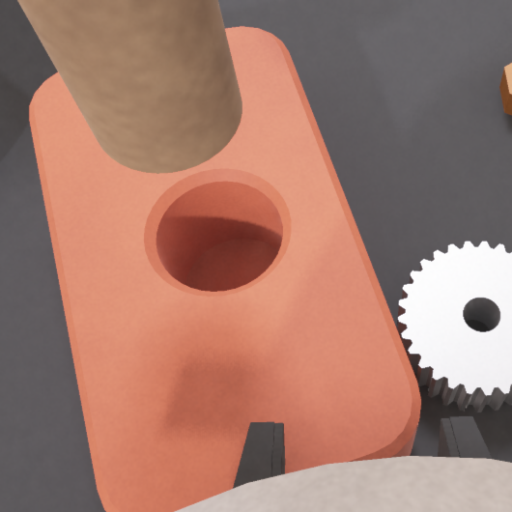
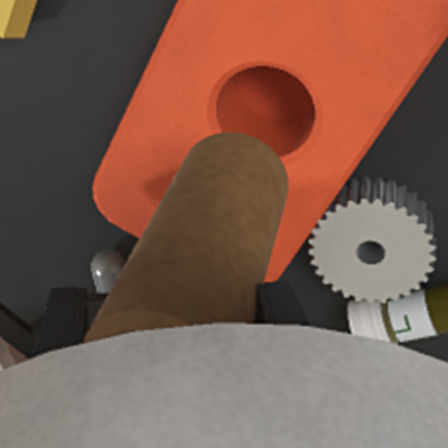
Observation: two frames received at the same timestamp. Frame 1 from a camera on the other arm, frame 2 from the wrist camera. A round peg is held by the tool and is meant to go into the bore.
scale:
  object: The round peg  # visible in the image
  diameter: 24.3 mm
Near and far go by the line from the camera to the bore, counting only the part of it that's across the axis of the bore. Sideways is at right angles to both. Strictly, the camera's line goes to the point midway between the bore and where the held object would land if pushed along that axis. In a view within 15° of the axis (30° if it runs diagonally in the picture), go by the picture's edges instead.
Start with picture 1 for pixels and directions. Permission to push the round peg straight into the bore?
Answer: Yes. It's lined up and straight, so push it straight in.
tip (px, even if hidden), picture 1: (171, 119)
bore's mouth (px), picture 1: (218, 229)
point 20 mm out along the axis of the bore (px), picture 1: (197, 176)
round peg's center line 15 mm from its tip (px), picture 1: (145, 54)
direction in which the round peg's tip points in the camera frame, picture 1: [-0.01, 0.42, 0.91]
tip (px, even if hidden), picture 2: (236, 177)
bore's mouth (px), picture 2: (263, 116)
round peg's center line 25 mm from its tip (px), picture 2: (211, 237)
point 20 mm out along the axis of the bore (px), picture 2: (250, 149)
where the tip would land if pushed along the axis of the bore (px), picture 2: (262, 113)
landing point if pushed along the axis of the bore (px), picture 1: (213, 228)
